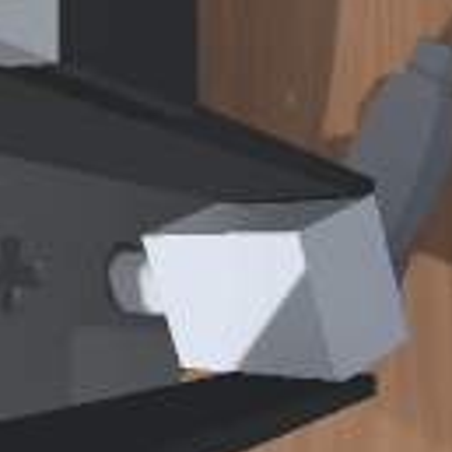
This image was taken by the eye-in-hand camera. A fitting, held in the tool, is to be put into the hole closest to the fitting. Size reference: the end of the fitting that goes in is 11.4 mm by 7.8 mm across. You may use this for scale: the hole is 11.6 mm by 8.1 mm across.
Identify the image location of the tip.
(128, 282)

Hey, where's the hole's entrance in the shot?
(124, 275)

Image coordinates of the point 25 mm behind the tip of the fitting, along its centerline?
(215, 284)

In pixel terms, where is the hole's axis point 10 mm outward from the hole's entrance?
(159, 275)

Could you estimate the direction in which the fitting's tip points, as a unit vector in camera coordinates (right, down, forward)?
[-0.70, -0.01, 0.72]

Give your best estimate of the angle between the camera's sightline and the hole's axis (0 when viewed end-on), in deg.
38 deg

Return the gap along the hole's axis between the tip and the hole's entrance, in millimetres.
2.5 mm

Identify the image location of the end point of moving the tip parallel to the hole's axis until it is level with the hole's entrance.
(120, 282)

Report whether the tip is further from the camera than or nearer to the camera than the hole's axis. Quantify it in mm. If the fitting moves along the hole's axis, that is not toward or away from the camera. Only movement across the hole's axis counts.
nearer, 1.0 mm

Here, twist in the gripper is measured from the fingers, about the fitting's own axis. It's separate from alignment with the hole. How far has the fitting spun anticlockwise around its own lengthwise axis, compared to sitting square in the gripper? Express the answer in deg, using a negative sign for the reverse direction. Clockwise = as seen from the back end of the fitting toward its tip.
21

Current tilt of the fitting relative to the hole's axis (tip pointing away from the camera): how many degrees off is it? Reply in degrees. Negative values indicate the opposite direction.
4

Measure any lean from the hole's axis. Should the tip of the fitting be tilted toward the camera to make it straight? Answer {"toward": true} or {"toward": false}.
{"toward": true}

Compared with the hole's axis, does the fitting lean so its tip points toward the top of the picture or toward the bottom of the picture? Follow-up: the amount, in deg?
up, 1 deg

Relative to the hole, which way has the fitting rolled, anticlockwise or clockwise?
anticlockwise

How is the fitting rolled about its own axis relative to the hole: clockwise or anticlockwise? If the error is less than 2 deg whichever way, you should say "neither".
anticlockwise

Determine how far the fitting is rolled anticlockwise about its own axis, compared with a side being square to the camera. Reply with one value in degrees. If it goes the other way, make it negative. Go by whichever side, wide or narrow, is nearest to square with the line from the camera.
22

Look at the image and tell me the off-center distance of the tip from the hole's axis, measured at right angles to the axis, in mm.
1.5 mm
